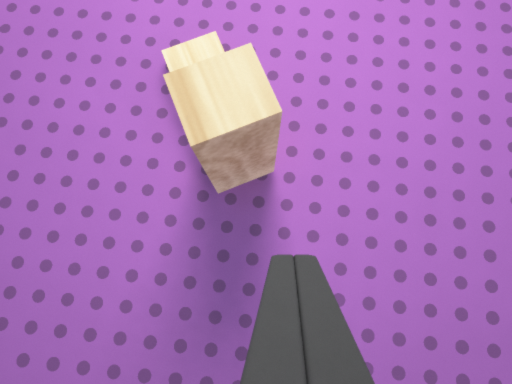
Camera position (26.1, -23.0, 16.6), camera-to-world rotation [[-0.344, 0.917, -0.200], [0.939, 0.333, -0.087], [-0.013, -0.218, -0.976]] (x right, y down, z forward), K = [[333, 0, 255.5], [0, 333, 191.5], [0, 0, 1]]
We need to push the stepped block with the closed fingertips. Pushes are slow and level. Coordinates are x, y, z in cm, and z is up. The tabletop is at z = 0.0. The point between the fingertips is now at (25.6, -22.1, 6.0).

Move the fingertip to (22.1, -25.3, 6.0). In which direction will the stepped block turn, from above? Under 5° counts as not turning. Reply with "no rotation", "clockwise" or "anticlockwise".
no rotation

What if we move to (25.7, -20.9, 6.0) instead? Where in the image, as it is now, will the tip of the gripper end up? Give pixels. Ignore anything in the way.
(328, 279)

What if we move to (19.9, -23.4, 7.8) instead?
(319, 60)

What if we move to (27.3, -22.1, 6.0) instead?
(275, 315)

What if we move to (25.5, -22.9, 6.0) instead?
(267, 248)
